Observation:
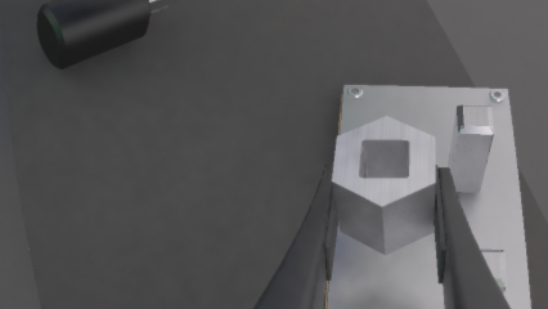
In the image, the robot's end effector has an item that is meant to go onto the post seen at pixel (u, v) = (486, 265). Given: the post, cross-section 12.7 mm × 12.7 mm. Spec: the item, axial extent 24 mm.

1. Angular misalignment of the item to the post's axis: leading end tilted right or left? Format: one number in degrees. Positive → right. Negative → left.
3
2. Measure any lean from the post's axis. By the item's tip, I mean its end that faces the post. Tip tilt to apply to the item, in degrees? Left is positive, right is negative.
+3°
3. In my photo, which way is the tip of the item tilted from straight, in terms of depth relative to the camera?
Toward the camera
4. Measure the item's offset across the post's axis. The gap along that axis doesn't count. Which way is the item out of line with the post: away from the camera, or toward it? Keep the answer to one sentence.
It is out of line away from the camera.
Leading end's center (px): (387, 210)
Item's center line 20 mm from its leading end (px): (385, 168)
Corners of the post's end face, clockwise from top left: (468, 249), (502, 249), (504, 281), (469, 280)
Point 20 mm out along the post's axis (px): (497, 232)
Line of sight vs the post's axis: 27°
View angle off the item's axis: 35°
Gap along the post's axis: 9 mm
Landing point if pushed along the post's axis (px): (387, 225)
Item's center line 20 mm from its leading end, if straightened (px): (388, 172)
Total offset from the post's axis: 33 mm
